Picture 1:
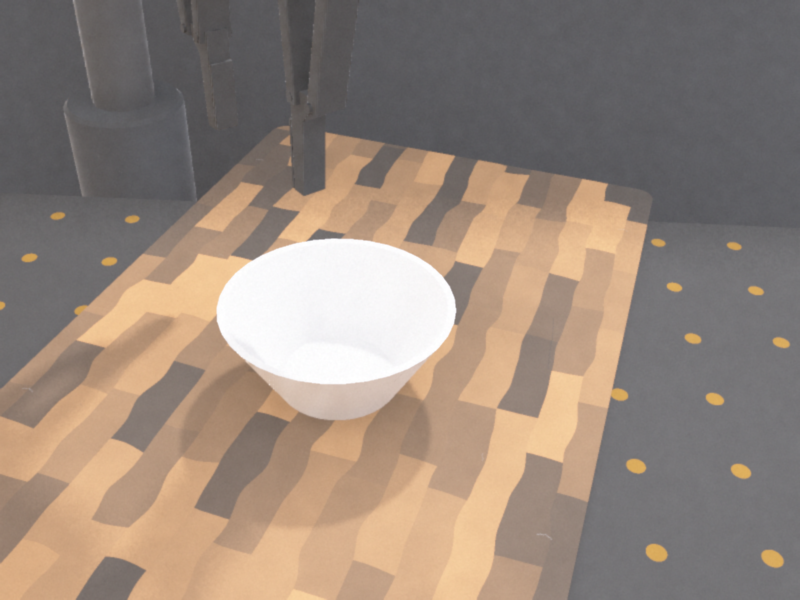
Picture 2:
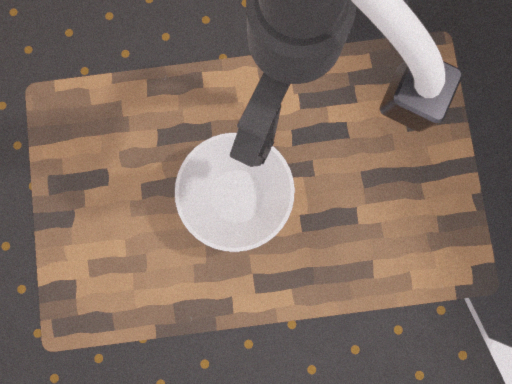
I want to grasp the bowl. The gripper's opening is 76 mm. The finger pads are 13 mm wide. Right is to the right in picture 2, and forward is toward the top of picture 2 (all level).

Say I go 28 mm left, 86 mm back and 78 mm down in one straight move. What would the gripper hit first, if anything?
The bowl
